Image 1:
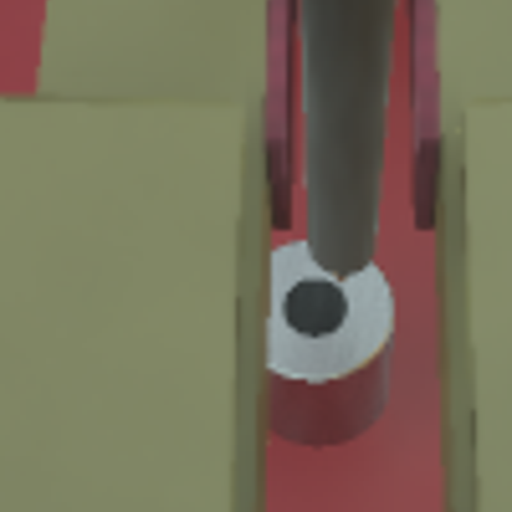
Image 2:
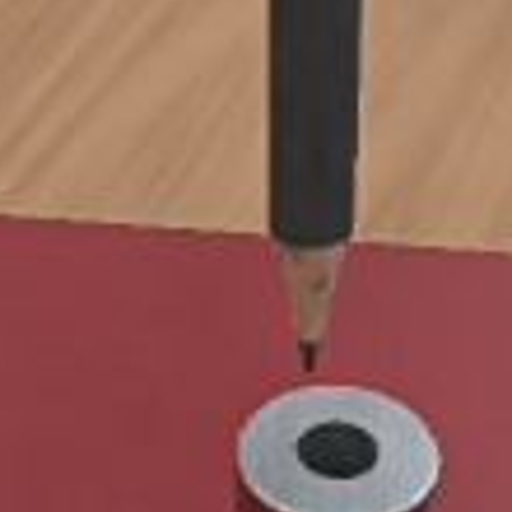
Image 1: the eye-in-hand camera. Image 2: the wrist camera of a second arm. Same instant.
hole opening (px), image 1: (315, 307)
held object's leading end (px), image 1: (341, 279)
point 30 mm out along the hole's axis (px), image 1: (309, 202)
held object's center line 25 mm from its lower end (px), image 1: (342, 215)
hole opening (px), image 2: (338, 450)
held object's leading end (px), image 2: (308, 370)
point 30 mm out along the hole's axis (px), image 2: (360, 185)
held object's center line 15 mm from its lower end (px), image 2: (311, 223)
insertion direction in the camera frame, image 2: [-0.03, 0.68, 0.74]
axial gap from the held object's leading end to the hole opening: 9.8 mm
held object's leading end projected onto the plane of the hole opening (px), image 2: (303, 449)
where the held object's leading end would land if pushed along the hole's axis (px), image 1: (342, 311)
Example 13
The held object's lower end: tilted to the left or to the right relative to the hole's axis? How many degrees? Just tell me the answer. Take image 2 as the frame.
right, 2°
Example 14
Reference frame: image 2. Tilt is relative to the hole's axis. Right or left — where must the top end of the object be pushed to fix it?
It must be pushed to the right.
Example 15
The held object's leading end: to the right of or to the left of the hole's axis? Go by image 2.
left
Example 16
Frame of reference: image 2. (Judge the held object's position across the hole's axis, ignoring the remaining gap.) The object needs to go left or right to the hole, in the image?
Right
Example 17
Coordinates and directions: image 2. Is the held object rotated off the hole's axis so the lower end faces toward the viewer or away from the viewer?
toward
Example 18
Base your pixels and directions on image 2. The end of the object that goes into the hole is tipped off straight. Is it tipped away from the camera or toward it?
toward
